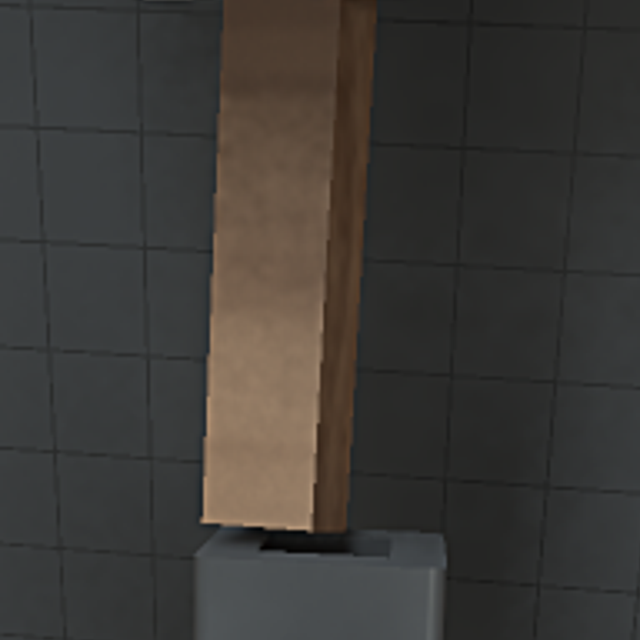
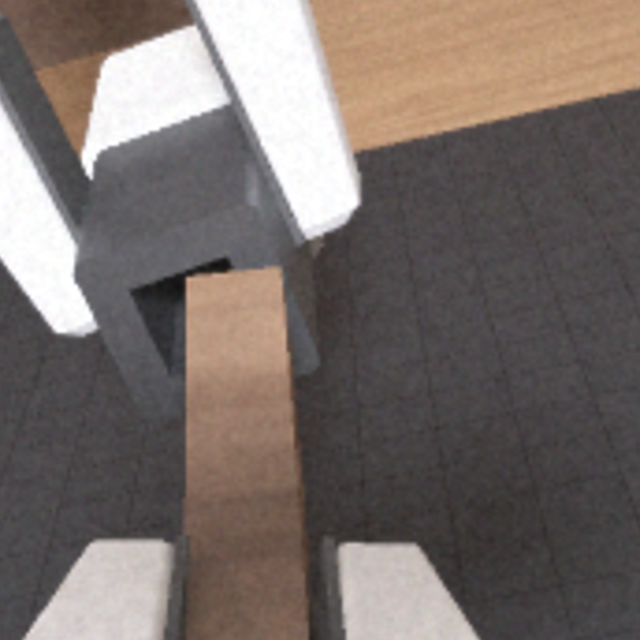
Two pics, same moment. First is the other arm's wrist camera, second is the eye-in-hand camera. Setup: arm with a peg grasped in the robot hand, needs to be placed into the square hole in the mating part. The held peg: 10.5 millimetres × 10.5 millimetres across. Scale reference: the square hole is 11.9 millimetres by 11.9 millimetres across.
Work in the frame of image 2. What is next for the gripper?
Swing the peg's back end 7.0° closer to the camera, pivoting on its tip. Roll it 14.3° counterclockwise, as seen from its back end. Shift the peg 4.6 mm left and 1.8 mm farther from the camera. Then slide it straight in.
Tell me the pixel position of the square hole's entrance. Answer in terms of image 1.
(328, 544)
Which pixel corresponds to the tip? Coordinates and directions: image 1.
(276, 527)
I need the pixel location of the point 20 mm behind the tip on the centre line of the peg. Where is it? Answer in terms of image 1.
(287, 306)
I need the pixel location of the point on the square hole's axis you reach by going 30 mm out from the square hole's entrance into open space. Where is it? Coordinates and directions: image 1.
(337, 202)
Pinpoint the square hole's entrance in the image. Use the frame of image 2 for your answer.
(198, 318)
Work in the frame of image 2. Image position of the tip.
(239, 311)
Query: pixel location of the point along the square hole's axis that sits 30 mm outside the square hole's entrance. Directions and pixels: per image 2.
(191, 465)
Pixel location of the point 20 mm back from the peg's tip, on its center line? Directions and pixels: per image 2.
(244, 425)
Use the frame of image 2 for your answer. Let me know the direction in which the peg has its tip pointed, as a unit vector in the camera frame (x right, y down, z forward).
[-0.08, -0.70, 0.71]
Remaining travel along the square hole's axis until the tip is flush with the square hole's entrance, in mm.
1.4 mm
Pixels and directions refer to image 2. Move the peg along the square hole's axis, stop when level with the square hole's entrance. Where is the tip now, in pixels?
(239, 305)
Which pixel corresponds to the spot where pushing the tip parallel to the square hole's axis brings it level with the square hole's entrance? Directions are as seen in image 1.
(275, 541)
